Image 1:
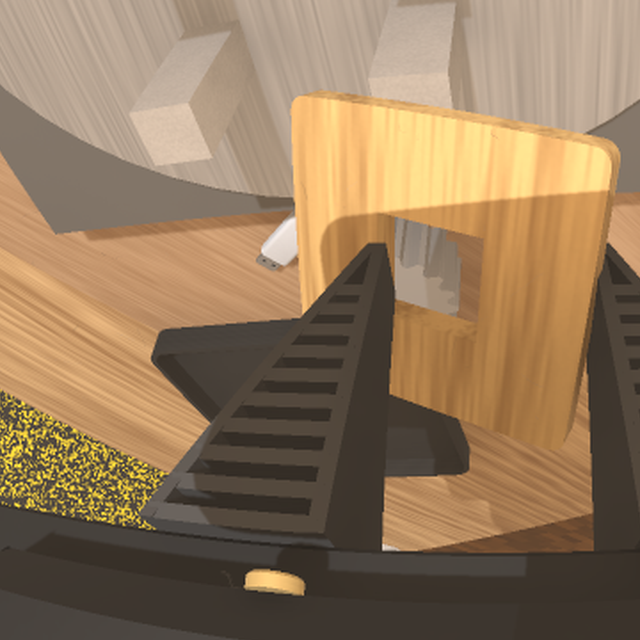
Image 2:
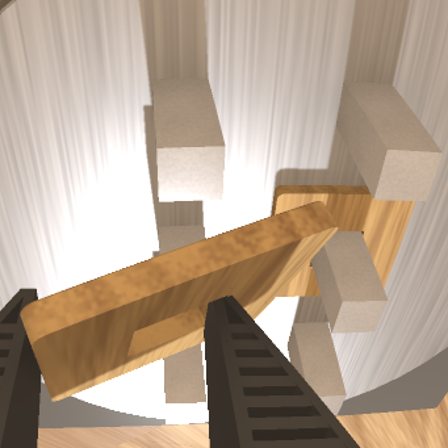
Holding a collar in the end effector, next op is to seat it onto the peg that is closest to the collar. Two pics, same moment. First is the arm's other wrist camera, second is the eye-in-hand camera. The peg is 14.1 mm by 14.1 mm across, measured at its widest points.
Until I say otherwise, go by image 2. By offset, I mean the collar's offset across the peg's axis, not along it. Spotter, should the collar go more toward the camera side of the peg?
No

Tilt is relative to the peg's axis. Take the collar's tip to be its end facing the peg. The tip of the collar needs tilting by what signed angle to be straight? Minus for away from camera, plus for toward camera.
-26°

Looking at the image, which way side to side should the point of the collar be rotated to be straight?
Right

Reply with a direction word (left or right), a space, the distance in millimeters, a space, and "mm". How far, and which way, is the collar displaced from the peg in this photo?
left 7.3 mm
